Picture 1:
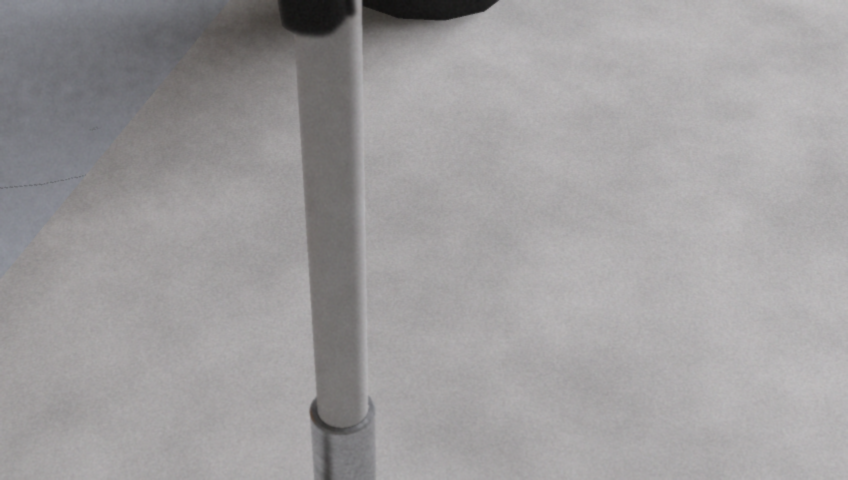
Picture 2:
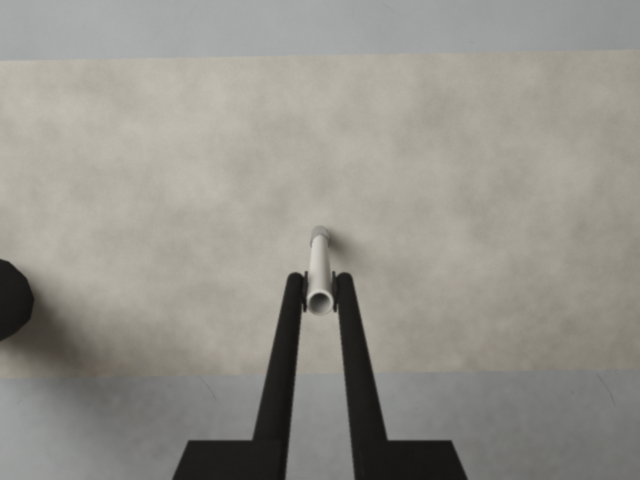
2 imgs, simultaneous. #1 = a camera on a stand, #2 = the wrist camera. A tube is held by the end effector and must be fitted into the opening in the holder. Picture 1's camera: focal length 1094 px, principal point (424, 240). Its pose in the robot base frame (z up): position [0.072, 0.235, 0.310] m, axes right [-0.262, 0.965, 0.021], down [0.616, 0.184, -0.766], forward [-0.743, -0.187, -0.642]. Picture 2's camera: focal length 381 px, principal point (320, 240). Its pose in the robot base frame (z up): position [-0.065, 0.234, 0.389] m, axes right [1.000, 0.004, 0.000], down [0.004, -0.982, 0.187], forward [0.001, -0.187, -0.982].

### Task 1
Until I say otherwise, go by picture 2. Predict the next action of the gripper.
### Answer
It's lined up and straight, so guide it straight in.
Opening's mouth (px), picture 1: (342, 408)
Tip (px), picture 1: (342, 408)
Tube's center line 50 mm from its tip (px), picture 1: (335, 210)
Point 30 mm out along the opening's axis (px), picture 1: (338, 297)
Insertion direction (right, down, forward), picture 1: [-0.02, 0.77, 0.64]
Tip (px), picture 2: (319, 243)
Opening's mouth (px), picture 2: (319, 243)
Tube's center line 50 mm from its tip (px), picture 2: (319, 261)
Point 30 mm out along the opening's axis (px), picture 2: (319, 253)
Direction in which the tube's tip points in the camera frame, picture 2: [0.00, -0.19, 0.98]
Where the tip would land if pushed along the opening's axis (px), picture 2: (319, 243)
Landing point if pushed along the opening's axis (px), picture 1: (342, 408)
